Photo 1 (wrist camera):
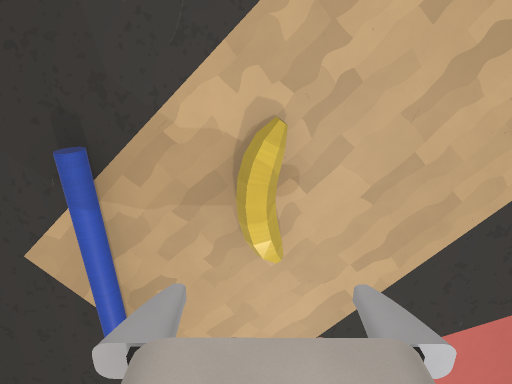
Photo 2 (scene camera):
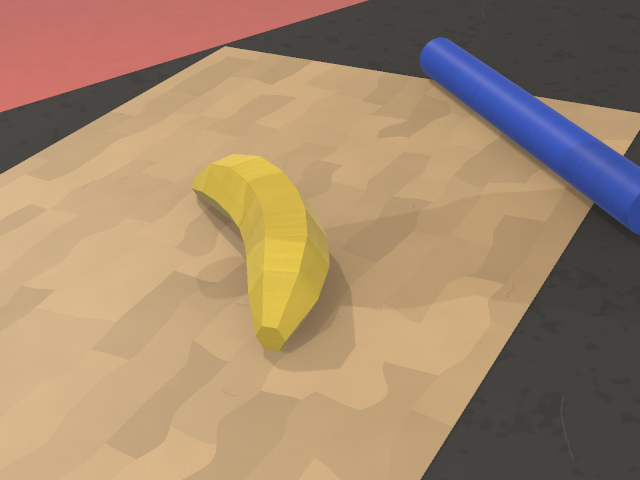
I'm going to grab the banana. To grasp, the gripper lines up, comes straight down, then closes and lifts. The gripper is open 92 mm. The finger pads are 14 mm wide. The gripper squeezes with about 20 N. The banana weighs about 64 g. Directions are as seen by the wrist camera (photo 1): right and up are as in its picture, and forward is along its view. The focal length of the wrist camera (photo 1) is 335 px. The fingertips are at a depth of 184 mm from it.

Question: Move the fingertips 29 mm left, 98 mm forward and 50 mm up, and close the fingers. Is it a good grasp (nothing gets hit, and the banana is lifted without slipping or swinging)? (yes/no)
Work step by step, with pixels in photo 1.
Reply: Open fingertips: [176, 198] and [285, 199]
Their height above the table: 8 mm
Way in: clear.
The fingers overlap it by 20 mm from their tips.
Width at the pads: 32 mm
Once gripped, the pads press on it about 5° from head-on.
Weight: about 64 g
Center of mass: [261, 199], 4 mm horizontally from the middle of where it's gripped
The pads can hold that.
Answer: yes

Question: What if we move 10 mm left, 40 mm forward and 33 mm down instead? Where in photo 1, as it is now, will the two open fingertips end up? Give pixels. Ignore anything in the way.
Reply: [183, 325] and [320, 325]

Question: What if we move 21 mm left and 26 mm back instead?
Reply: [130, 309] and [324, 310]

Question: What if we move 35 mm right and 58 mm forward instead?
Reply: [250, 268] and [377, 269]

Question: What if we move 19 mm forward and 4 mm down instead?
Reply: [192, 290] and [344, 291]

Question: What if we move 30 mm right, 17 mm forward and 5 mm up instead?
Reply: [242, 275] and [395, 276]

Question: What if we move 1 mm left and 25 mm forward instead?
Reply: [193, 280] and [339, 281]

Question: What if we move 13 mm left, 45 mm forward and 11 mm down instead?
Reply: [181, 288] and [315, 289]

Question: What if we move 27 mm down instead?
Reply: [186, 343] and [353, 343]
